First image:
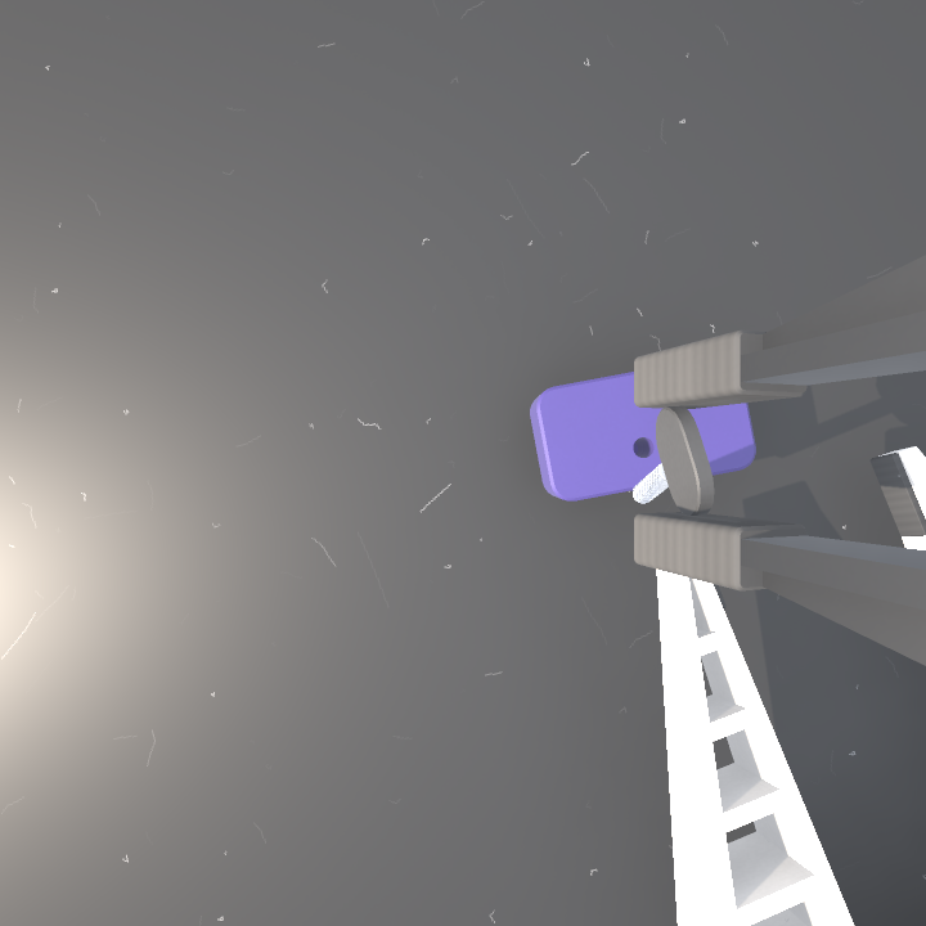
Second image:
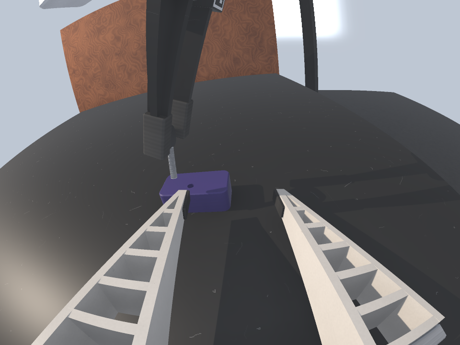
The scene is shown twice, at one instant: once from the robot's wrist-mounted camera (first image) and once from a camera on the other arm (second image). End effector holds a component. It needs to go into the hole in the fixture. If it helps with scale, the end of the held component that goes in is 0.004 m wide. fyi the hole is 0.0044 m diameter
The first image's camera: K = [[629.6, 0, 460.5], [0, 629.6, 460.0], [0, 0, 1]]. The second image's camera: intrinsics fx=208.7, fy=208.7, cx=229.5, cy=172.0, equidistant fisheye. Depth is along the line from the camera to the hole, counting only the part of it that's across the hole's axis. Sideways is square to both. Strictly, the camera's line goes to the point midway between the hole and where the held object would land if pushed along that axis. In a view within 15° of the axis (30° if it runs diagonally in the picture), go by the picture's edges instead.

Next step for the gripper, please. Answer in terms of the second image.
Swing the component's tail end 9° to the left and 13° toward the viewer, pivoting on its tip. Move the component 8.2 mm to the right and 5.6 mm away from the viewer. Then slide it straight in.
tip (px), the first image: [642, 493]
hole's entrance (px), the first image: [643, 447]
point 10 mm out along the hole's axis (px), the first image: [657, 446]
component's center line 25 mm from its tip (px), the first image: [685, 458]
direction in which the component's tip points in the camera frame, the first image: [0.01, 0.27, 0.96]
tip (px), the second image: [174, 177]
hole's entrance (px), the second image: [190, 185]
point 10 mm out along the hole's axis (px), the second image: [187, 172]
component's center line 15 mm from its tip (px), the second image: [170, 152]
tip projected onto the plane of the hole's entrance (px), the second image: [179, 194]
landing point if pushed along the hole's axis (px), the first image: [626, 490]
